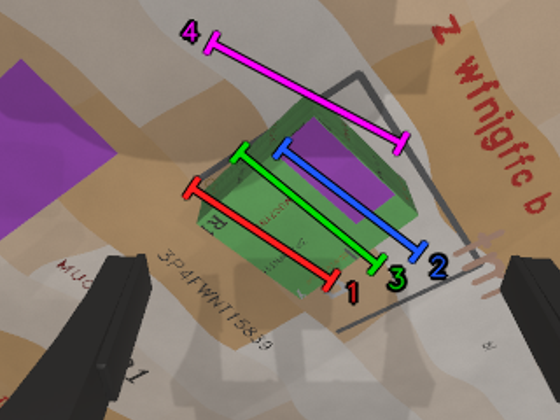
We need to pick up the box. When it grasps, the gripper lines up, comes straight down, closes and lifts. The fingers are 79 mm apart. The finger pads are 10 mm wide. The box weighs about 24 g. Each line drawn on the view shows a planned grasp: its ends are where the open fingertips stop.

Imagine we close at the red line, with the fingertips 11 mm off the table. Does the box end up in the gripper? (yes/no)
yes
